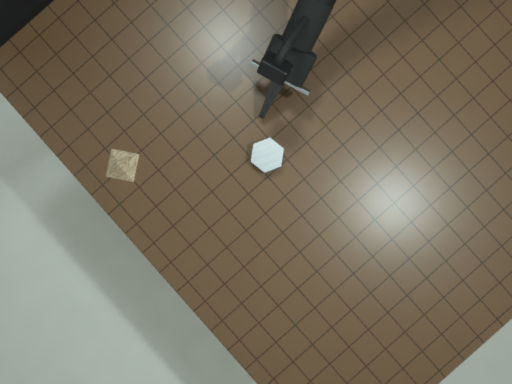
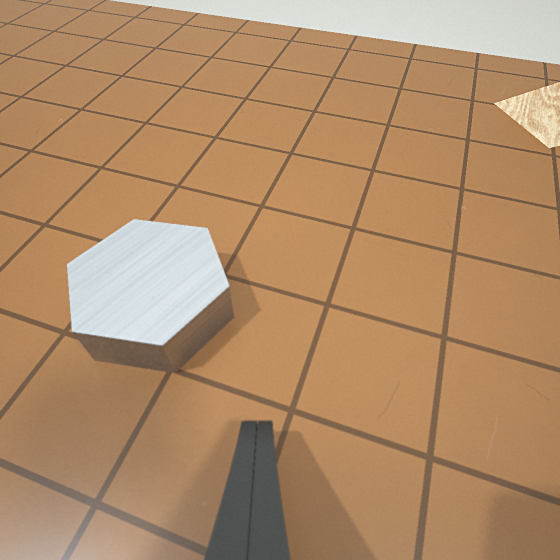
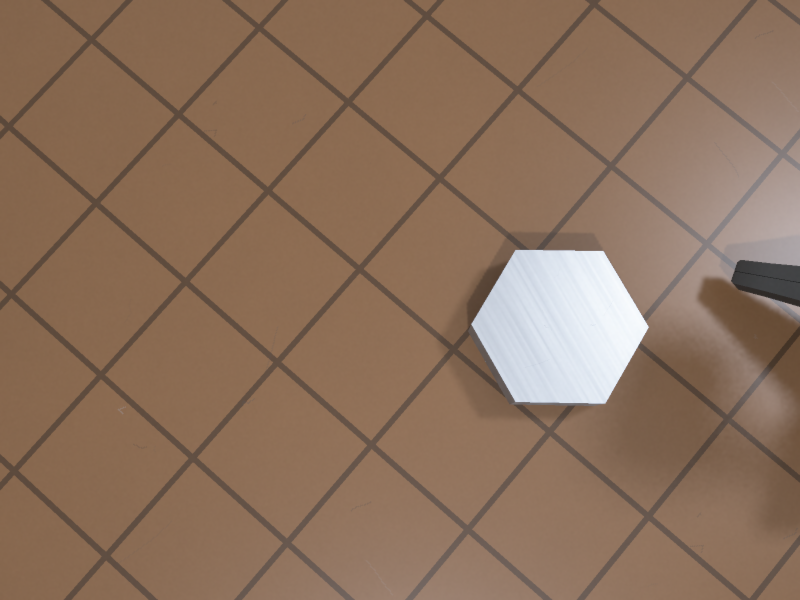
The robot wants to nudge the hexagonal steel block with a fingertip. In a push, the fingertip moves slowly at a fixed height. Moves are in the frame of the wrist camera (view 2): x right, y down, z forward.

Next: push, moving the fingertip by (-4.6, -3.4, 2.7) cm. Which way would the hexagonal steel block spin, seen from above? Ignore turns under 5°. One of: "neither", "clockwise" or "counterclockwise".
clockwise
